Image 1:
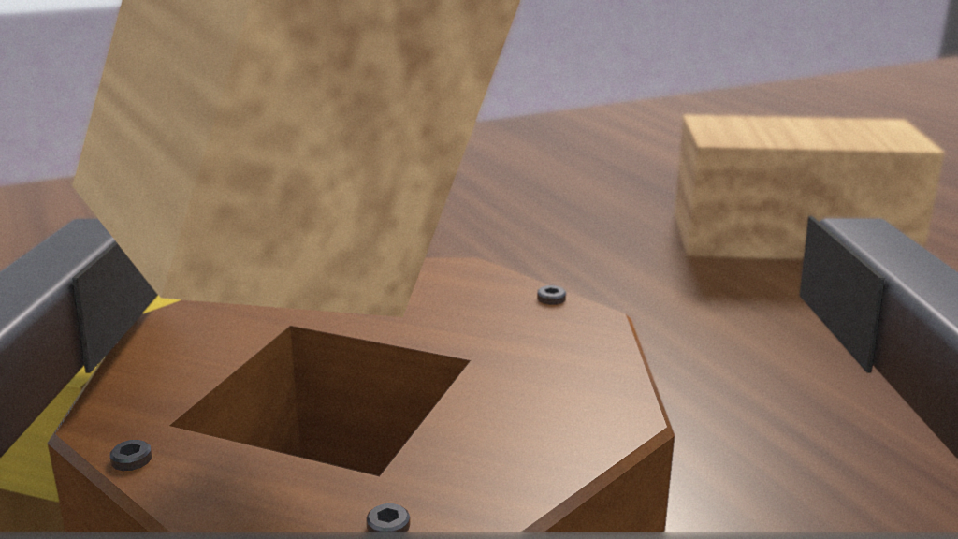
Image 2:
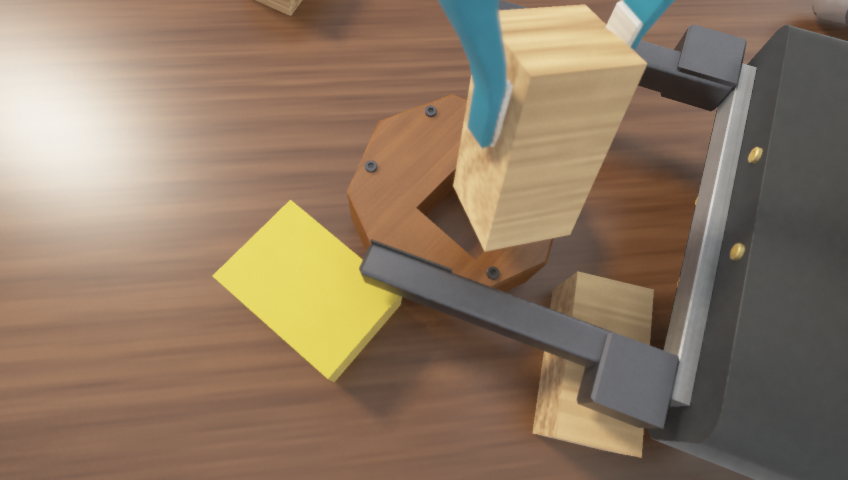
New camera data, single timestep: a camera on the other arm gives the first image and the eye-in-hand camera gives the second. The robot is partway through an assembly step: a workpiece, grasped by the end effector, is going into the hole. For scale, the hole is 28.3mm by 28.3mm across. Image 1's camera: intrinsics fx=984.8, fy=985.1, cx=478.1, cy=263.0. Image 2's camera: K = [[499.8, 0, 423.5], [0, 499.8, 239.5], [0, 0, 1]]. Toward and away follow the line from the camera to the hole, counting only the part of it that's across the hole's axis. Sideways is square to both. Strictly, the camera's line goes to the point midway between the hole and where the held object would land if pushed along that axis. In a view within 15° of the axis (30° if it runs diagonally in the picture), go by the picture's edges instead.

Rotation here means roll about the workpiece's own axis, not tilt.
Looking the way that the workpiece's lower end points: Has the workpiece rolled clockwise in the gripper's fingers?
yes
